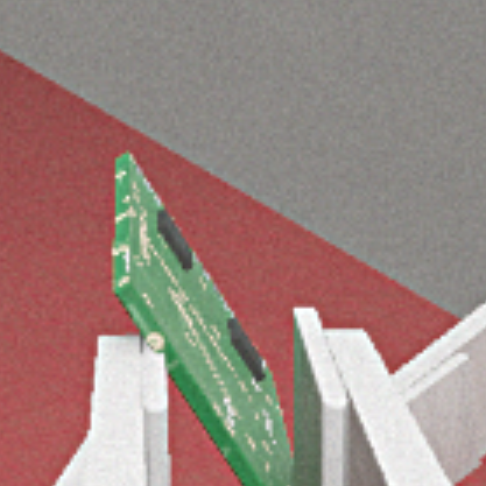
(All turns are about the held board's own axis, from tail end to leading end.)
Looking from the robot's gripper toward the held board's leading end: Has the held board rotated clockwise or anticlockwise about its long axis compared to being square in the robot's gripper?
Anticlockwise

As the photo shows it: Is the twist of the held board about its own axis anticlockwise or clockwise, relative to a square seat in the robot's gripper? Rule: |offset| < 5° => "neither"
Anticlockwise

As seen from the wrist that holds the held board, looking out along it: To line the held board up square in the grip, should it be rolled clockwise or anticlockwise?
Clockwise

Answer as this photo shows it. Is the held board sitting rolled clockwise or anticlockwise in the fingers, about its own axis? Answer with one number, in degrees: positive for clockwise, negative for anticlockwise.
-31
